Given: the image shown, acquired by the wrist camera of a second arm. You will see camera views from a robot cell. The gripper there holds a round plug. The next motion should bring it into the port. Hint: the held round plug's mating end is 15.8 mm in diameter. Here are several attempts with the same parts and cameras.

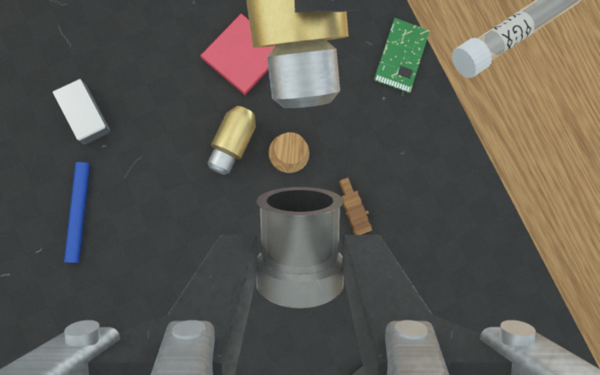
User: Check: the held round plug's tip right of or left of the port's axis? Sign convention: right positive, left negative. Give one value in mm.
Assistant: 2
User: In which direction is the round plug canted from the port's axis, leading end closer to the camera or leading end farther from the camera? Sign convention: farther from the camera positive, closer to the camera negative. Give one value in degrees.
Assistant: -2.7
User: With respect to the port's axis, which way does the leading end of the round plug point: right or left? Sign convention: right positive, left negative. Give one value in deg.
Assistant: 6.4
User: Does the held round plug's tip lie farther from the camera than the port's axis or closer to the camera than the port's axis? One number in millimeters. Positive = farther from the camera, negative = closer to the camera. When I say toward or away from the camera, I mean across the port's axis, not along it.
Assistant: 1
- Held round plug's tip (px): (307, 104)
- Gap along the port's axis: 23 mm

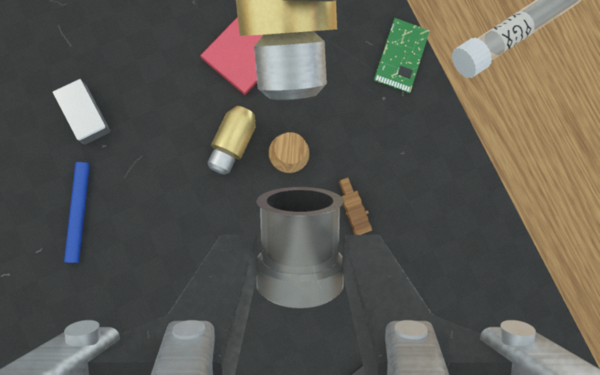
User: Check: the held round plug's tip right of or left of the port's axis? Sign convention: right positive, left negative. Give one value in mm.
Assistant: -2
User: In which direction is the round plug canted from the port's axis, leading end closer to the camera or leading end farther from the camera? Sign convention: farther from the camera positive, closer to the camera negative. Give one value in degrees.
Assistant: 0.1
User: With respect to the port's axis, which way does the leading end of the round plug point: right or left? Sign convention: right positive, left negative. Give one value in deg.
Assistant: 3.8
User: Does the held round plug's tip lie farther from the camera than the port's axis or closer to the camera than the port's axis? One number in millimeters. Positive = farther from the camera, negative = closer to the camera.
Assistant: 0
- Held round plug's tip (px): (292, 96)
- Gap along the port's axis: 25 mm

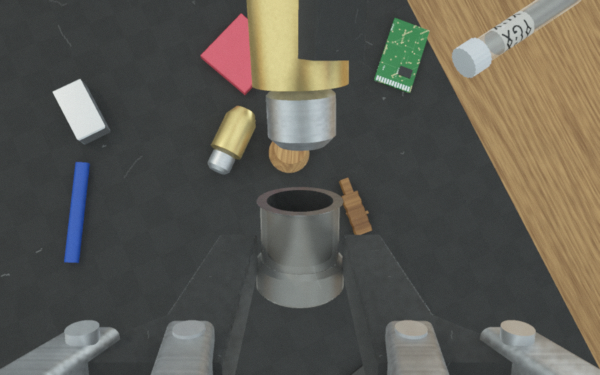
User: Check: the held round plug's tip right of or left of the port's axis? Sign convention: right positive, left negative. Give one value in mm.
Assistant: 1
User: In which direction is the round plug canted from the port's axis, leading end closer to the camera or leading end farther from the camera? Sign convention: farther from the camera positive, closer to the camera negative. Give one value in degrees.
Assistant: 1.9
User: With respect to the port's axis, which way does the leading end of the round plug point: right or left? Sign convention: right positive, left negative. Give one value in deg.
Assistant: 1.9
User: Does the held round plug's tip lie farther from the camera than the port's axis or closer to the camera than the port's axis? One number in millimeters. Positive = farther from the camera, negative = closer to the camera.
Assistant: -2
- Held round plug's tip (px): (302, 144)
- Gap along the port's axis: 14 mm

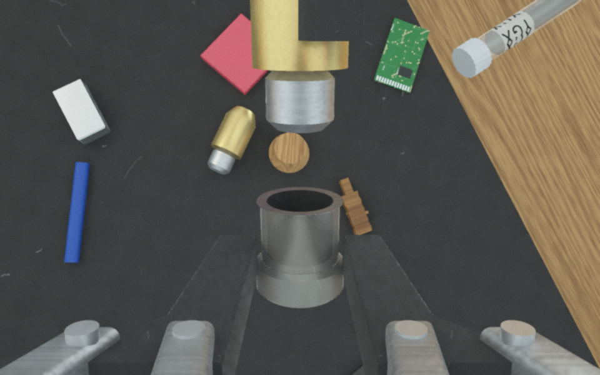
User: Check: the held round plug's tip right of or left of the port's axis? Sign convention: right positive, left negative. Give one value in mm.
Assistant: 0
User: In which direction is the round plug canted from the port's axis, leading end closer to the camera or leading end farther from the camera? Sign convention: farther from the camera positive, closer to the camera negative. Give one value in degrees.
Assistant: 0.0
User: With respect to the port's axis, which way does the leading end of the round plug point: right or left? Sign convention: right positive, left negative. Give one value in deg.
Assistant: 0.0
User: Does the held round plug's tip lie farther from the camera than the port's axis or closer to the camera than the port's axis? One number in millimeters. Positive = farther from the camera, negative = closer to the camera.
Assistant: 0
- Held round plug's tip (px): (299, 128)
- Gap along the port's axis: 18 mm

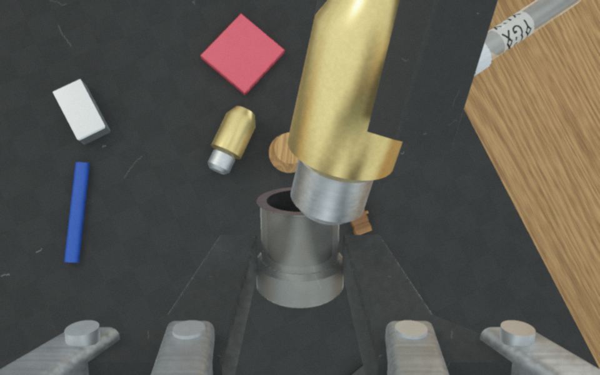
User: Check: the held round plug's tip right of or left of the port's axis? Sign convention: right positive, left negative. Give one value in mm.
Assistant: 6
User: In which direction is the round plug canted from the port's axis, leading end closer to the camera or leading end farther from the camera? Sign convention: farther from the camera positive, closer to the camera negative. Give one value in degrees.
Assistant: 12.4
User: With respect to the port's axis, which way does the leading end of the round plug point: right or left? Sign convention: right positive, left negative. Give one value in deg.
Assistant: -12.2
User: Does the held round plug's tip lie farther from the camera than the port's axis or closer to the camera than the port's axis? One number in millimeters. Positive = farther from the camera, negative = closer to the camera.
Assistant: -15
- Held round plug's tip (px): (324, 209)
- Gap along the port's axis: 3 mm

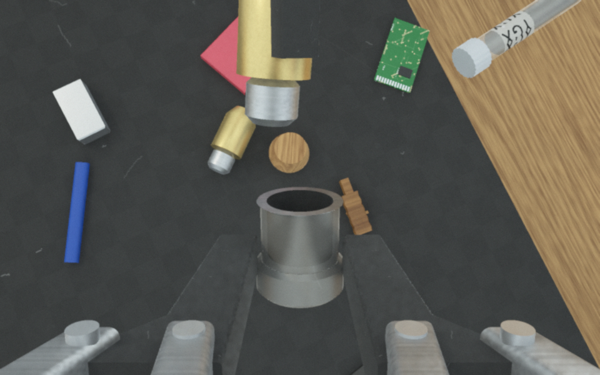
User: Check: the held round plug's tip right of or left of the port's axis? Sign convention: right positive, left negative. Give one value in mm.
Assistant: -8
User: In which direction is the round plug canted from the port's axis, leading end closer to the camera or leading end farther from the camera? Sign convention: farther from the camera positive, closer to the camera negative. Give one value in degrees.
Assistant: 0.0
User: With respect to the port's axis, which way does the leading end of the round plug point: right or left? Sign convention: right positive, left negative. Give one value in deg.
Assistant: -4.3
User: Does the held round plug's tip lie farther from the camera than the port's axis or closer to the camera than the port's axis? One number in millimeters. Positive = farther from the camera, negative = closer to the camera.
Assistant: 33
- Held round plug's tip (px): (270, 123)
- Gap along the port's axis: 13 mm

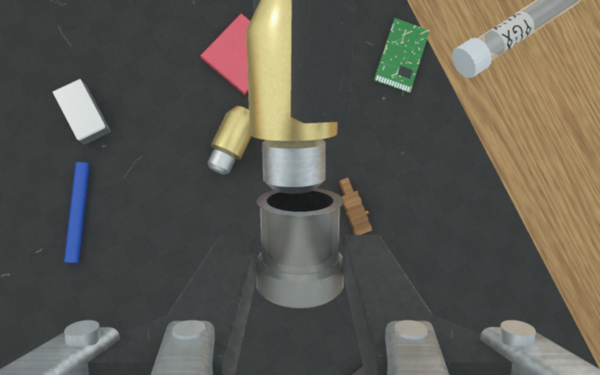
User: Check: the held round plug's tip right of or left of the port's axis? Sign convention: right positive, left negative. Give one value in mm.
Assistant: -1
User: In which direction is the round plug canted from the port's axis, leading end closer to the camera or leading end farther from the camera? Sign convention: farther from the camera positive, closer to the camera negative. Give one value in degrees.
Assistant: -2.1
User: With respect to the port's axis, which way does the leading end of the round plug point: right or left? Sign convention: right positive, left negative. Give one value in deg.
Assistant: 0.6
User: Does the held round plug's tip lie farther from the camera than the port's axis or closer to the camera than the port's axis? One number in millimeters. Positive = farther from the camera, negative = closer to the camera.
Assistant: 5
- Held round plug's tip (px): (294, 187)
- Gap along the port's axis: 2 mm

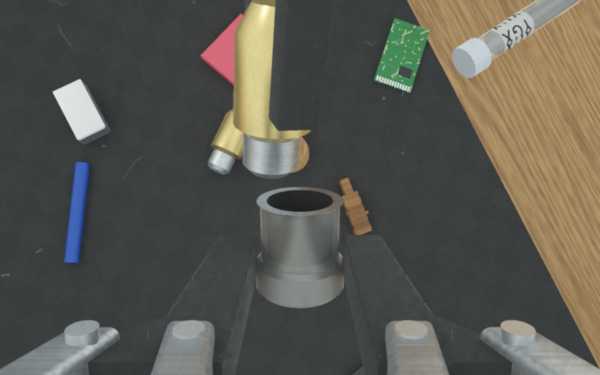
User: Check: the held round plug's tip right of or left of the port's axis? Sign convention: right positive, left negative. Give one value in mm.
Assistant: -8
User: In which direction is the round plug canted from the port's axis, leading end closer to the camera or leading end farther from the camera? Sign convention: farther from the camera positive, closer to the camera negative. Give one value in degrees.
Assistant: 9.9
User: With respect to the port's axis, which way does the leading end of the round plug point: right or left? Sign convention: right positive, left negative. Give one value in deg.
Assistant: -4.5
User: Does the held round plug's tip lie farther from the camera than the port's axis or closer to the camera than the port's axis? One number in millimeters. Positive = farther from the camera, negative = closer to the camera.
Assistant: 22
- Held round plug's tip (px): (269, 170)
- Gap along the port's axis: 2 mm
